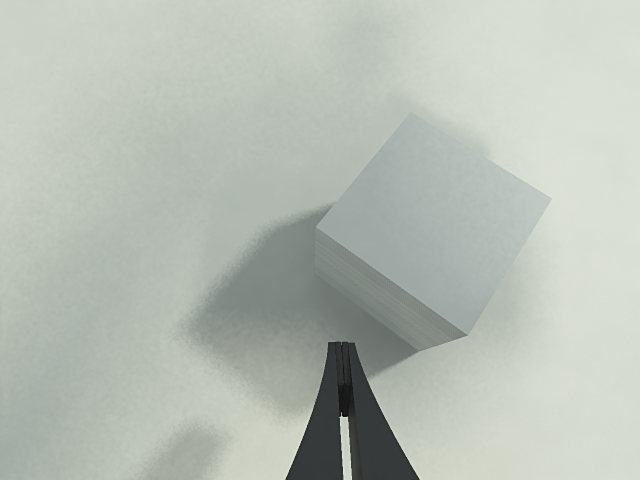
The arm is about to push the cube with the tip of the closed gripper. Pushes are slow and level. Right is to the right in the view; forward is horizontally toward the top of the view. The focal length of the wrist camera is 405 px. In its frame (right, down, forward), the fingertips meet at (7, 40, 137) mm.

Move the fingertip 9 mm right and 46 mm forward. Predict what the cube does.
It slides, and turns clockwise by about 20° (seen from above).
